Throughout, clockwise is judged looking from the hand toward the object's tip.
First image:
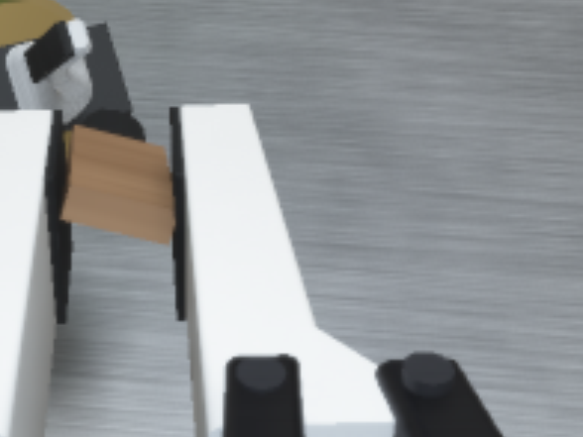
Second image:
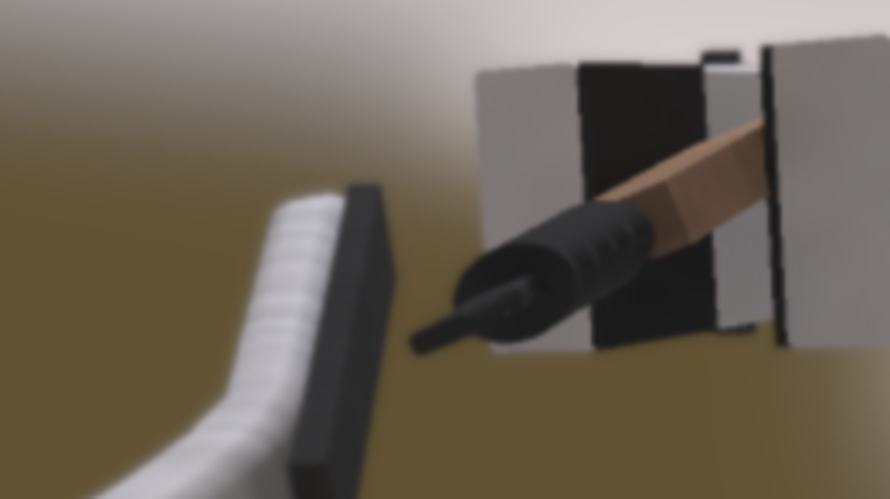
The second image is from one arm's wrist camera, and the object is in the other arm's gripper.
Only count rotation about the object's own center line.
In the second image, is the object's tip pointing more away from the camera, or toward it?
Toward

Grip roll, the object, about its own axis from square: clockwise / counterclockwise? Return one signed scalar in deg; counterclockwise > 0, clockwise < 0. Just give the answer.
-17.0
